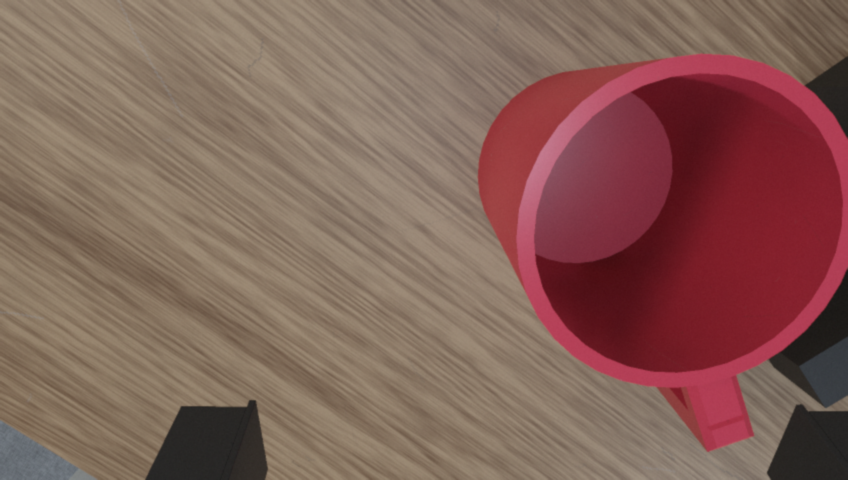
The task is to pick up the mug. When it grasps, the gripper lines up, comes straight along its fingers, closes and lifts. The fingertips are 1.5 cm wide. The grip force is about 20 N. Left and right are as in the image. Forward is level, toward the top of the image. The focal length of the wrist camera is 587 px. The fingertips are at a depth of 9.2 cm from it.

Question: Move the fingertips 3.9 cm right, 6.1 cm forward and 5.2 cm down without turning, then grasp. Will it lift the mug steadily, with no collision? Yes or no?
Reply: No

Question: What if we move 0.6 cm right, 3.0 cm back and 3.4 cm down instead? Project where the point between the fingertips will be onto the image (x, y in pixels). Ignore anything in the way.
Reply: (517, 466)

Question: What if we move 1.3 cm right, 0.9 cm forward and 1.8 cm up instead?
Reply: (656, 453)
